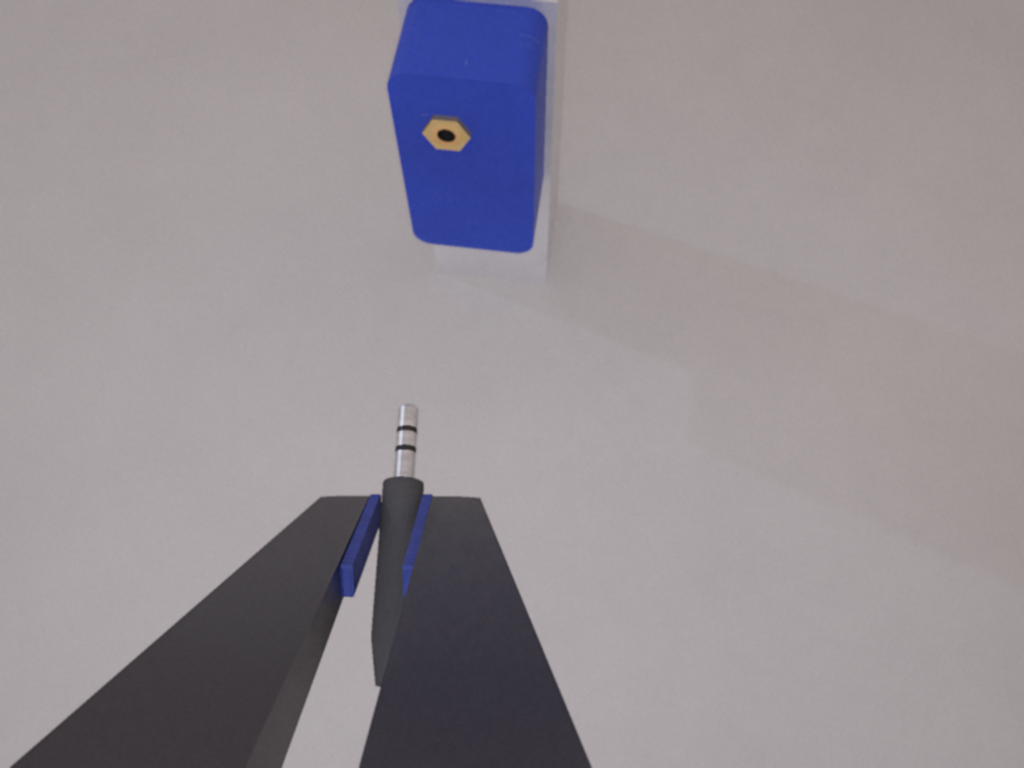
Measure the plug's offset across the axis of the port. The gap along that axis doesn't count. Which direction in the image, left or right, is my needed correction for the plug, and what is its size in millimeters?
Left, 3.6 mm

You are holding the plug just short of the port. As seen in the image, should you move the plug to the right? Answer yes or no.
No

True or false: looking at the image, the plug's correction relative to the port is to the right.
False

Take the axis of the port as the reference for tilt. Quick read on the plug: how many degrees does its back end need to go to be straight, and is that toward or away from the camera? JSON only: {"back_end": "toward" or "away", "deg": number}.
{"back_end": "away", "deg": 2}

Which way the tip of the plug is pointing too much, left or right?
It points too much to the left.

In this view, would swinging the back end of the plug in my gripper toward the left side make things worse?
No
